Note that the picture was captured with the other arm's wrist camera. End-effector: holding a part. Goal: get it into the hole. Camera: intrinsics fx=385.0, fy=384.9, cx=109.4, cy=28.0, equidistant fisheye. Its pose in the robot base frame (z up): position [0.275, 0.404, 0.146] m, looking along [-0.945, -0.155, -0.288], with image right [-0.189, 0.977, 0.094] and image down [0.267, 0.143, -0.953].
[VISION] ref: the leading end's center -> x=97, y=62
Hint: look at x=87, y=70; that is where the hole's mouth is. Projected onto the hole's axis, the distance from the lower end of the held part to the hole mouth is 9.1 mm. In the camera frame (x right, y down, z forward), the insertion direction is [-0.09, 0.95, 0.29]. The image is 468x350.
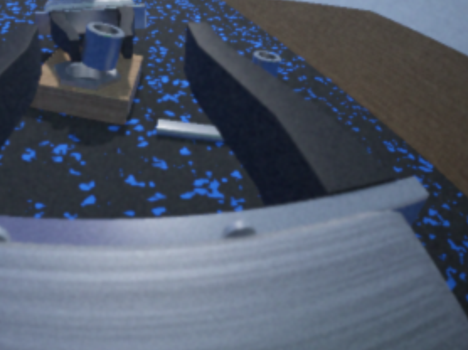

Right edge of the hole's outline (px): x=106, y=72
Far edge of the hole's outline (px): x=87, y=63
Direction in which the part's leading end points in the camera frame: [-0.23, 0.93, 0.29]
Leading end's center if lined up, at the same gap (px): x=87, y=60
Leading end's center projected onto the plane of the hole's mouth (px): x=96, y=73

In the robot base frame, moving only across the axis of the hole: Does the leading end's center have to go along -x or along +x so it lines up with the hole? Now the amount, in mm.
Hard to tell from this view: somewhere between 10 mm -x and 3 mm +x. A closer look or another angle would help.

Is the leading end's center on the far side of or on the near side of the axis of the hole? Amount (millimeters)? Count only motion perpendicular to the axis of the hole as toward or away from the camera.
Can't tell exactly from this view: probably between 8 mm to the near side and 7 mm to the far side. A closer look or another angle would help.

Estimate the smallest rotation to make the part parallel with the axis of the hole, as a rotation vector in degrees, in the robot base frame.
[8, 1, 0]

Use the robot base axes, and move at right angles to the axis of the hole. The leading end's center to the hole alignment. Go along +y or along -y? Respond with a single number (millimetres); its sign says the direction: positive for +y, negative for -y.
-8

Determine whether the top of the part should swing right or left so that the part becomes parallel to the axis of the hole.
Left

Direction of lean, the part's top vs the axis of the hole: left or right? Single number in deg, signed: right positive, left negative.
8

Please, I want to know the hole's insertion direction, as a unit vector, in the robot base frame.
[0.00, 0.00, -1.00]

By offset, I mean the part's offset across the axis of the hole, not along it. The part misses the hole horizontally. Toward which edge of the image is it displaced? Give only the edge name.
right

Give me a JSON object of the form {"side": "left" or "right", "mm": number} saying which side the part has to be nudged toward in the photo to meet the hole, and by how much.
{"side": "left", "mm": 8}
